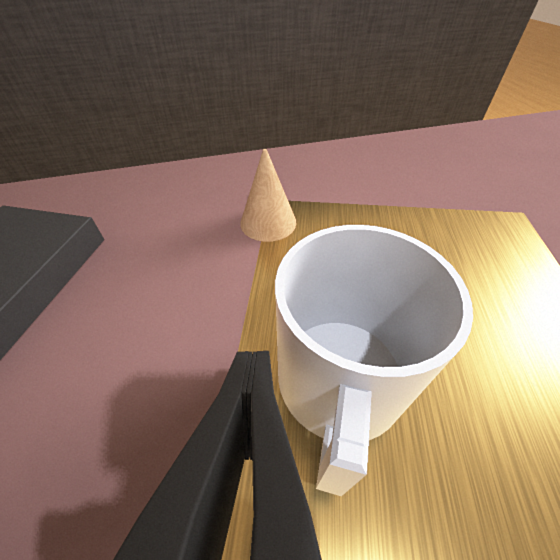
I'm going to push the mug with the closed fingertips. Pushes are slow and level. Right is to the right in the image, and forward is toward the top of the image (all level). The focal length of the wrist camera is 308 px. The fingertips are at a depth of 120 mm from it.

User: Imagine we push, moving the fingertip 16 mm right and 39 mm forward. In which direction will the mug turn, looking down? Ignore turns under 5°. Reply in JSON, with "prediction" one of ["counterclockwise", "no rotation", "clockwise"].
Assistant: {"prediction": "clockwise"}

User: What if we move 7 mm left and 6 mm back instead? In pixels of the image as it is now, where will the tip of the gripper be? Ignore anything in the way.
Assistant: (235, 395)

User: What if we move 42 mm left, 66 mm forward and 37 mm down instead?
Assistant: (196, 301)

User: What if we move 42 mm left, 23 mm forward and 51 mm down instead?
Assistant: (189, 377)

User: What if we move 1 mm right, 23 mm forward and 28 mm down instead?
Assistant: (262, 357)
